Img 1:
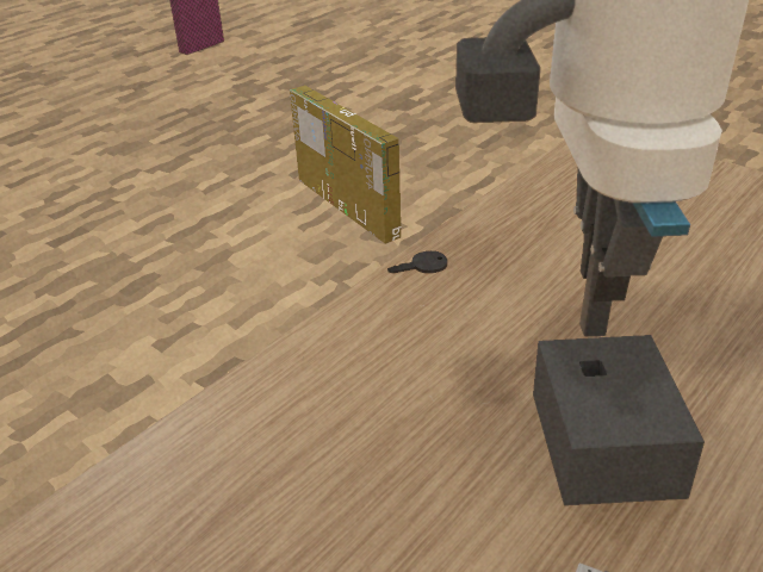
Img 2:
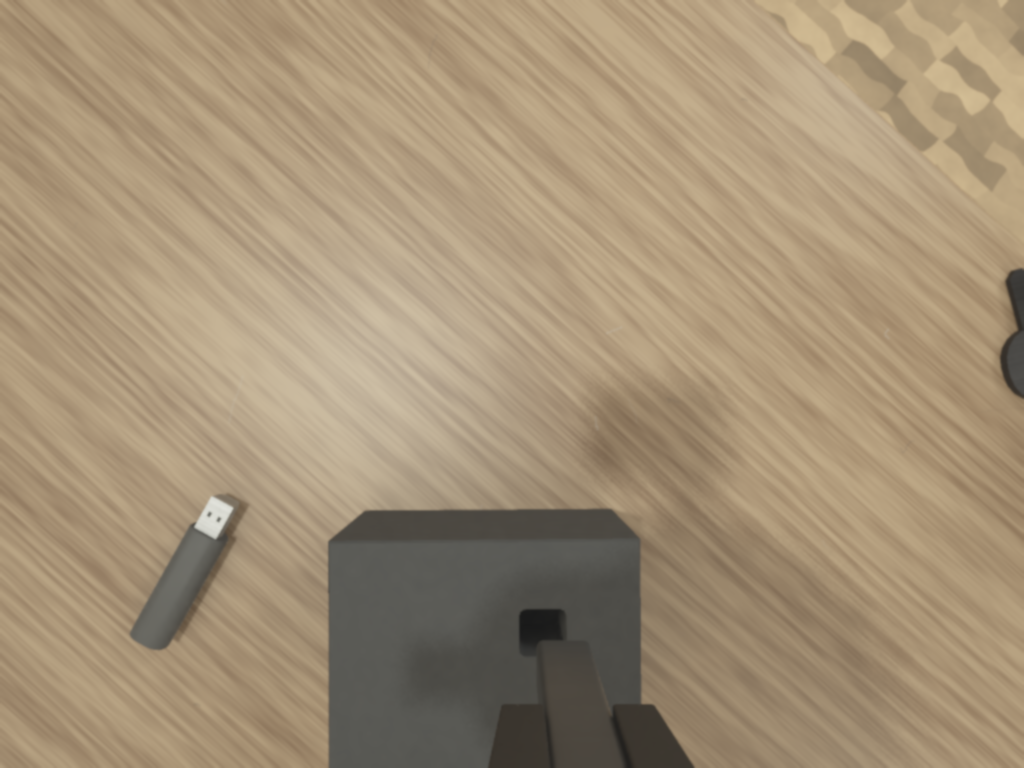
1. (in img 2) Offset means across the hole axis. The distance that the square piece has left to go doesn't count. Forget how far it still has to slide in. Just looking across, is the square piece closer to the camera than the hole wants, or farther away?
closer
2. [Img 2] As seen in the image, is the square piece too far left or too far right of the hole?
Too far right
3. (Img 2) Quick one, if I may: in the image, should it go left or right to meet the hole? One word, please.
left
